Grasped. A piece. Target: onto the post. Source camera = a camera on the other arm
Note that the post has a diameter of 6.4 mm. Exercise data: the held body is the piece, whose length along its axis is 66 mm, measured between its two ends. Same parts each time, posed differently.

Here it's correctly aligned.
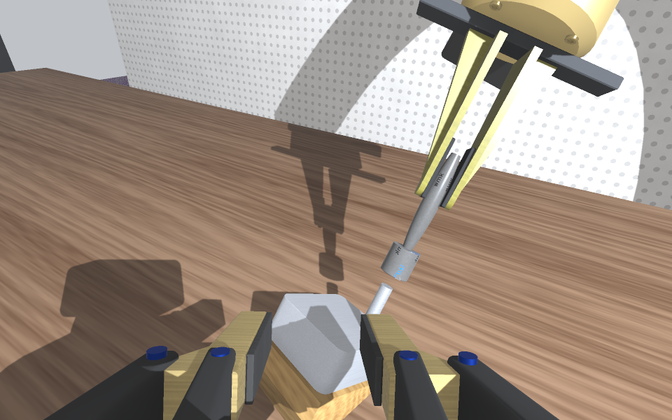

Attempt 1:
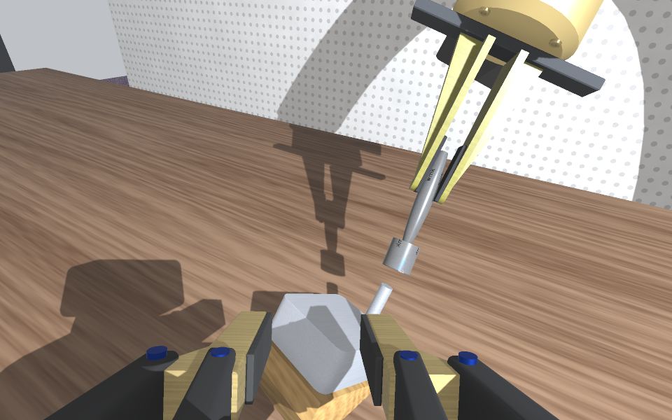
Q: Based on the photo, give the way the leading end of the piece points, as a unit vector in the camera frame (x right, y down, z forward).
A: [-0.39, 0.92, -0.08]

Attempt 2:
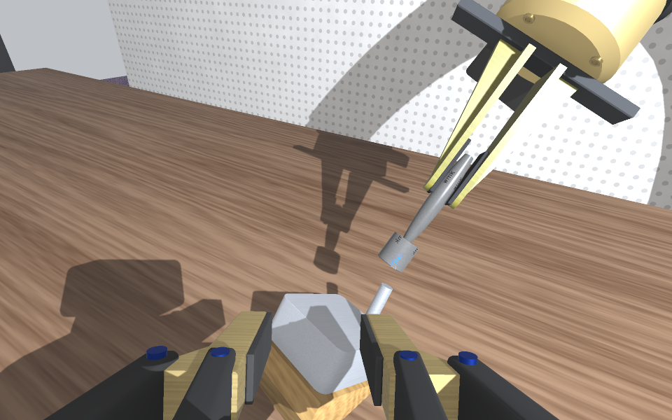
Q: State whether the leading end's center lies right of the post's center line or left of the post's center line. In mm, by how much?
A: 4.1 mm left
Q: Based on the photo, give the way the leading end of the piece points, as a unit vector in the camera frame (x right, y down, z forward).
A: [-0.58, 0.81, 0.06]

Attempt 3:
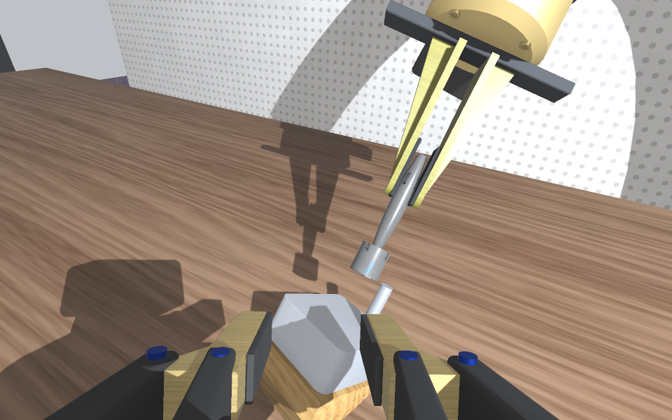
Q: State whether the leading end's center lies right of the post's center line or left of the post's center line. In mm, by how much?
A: 13.0 mm left
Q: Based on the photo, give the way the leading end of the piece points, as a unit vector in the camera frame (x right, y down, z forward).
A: [-0.46, 0.88, -0.09]
